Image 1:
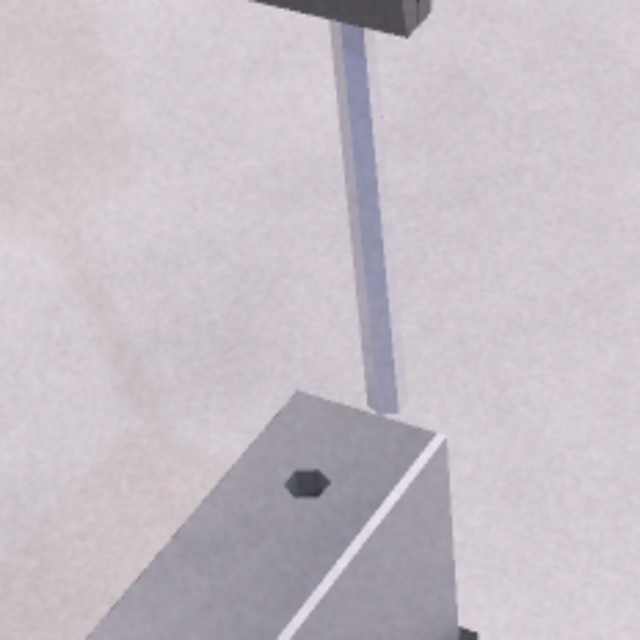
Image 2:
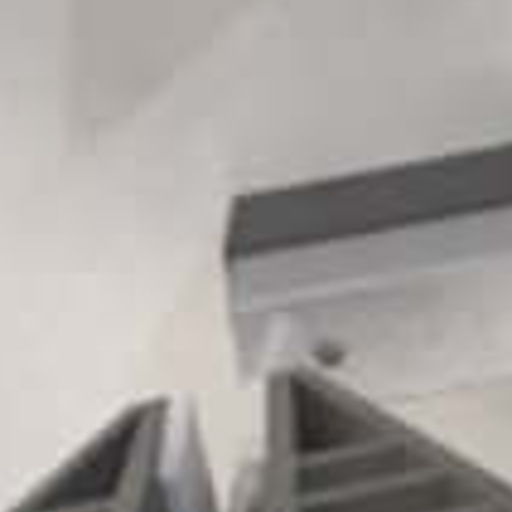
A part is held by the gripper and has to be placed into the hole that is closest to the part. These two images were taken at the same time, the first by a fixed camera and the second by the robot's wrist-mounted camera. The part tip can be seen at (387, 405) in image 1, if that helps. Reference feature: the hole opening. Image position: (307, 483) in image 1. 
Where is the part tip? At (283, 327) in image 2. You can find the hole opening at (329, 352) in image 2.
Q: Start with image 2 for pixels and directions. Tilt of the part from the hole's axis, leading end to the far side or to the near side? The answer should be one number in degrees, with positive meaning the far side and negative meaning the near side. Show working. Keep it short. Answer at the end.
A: Leading end at (283, 327)
30 mm back along its center line: (259, 440)
If it were straight, that would be at (280, 416)
The difference has a component of 23.3 px to the far side
At about 11.1 px/mm, that's 23.3 / 11.1 = 2.1 mm
Its tail end leans asin(2.1 / 30) = 4° that way, so its leading end points to the near side
Final answer: -4

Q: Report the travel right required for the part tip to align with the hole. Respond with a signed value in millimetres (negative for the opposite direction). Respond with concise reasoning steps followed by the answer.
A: Leading end at (283, 327), hole at (329, 352)
Gap along the axis ≈ 6.9 mm
Pushed straight in, it lands at (283, 310)
Its miss has a component of 45.1 px left
Scale that way ≈ 9.26 px/mm
Offset = 45.1 / 9.26 = 4.9 mm
Final answer: 4.9

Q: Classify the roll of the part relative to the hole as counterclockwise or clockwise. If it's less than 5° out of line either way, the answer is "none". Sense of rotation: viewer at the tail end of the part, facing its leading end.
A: none

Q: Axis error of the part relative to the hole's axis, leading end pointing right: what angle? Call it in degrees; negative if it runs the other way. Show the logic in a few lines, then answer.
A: Leading end at (283, 327)
30 mm back along its center line: (259, 440)
If it were straight, that would be at (280, 416)
The difference has a component of 21.4 px left
At about 11.49 px/mm, that's 21.4 / 11.49 = 1.9 mm
Its tail end leans asin(1.9 / 30) = 4° that way, so its leading end points right
Final answer: 4

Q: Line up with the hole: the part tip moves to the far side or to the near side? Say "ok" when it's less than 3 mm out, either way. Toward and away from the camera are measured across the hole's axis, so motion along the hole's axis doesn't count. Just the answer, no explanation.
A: far side

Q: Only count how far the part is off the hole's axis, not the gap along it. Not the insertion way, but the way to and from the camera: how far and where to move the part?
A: 4.8 mm farther from the camera
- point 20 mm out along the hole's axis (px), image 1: (285, 282)
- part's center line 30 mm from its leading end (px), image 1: (354, 57)
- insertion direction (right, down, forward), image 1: [0.09, 0.76, 0.64]
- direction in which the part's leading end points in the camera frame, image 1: [0.11, 0.81, 0.57]
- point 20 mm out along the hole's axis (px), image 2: (333, 409)
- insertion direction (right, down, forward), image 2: [0.03, -0.20, 0.98]
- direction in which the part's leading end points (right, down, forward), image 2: [0.09, -0.27, 0.96]
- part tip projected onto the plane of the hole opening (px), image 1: (393, 472)
